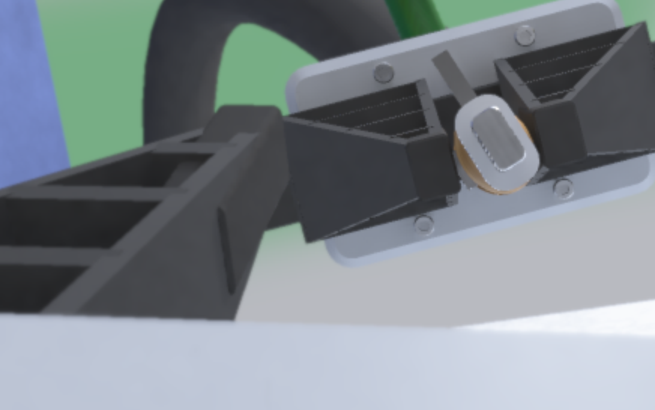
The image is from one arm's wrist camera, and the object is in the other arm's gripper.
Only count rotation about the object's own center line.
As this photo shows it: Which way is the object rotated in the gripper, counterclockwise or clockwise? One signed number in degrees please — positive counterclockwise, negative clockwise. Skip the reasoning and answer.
18

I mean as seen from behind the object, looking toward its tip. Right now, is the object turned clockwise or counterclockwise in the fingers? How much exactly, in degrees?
Clockwise, 18°

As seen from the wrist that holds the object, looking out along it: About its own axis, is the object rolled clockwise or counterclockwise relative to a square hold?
Clockwise

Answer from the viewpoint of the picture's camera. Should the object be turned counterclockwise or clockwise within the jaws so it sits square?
Clockwise
